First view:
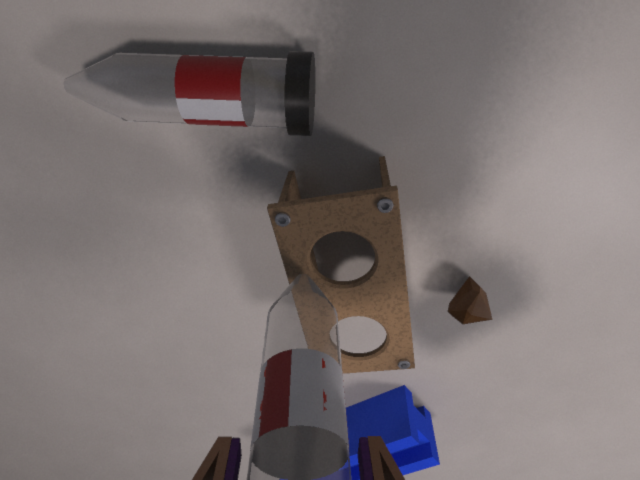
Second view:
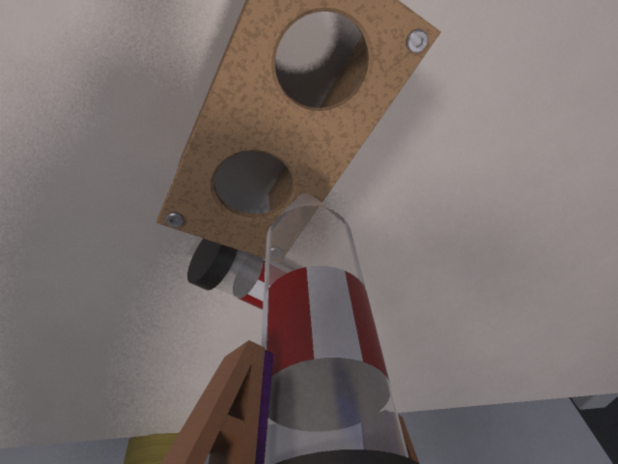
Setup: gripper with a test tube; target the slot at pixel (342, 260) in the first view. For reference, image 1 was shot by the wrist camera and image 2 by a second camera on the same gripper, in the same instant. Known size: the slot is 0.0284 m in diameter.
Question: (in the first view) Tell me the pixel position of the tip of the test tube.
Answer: (303, 279)
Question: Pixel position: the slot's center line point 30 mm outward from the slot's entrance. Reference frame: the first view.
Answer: (341, 308)
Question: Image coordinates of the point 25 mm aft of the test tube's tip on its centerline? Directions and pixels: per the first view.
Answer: (302, 320)
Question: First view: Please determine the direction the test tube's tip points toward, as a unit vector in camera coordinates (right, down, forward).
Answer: [-0.02, -0.54, 0.84]
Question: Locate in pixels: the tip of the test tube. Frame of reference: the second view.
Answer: (305, 201)
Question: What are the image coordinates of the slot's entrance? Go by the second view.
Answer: (254, 188)
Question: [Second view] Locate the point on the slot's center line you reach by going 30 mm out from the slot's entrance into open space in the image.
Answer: (255, 243)
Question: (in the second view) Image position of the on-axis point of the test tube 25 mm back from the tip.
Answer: (309, 243)
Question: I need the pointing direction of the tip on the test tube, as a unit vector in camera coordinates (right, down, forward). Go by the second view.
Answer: [-0.06, -0.59, 0.80]
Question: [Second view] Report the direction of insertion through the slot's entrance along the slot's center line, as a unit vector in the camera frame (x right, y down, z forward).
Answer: [-0.12, -0.63, 0.76]
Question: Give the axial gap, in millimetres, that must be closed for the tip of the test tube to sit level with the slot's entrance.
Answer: 4 mm
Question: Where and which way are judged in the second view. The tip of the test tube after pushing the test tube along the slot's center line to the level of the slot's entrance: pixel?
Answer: (304, 195)
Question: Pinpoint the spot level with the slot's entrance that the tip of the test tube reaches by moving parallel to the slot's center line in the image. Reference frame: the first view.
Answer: (304, 274)
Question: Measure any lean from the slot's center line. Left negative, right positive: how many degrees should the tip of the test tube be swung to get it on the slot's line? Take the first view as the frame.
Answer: 5°
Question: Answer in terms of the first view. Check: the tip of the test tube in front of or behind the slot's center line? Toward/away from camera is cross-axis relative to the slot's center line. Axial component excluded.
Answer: Behind
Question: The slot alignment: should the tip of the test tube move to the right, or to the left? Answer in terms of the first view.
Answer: Right
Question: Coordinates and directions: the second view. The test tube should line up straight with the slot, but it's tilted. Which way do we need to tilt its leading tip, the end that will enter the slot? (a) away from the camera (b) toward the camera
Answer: b
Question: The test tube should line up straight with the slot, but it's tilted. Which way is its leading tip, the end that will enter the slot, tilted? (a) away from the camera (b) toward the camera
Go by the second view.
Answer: a
